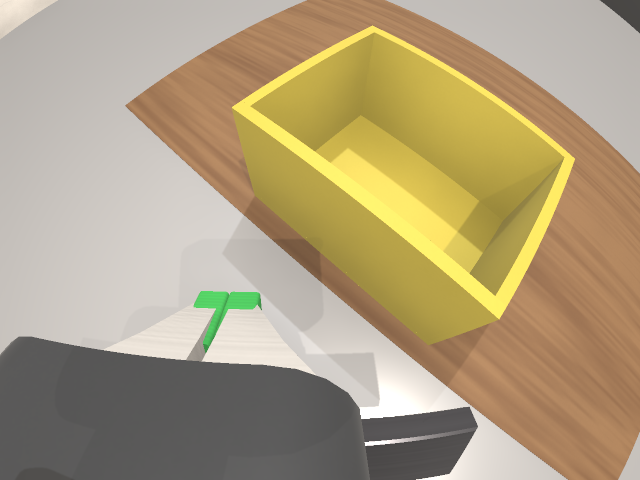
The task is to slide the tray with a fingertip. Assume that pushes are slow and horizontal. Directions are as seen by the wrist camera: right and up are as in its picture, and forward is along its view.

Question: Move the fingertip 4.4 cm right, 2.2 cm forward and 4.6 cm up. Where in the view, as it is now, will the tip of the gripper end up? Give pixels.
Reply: (360, 171)

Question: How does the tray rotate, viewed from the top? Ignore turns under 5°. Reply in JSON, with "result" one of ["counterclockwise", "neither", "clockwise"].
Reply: {"result": "clockwise"}

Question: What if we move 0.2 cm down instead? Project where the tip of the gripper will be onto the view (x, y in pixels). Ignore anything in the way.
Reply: (231, 308)
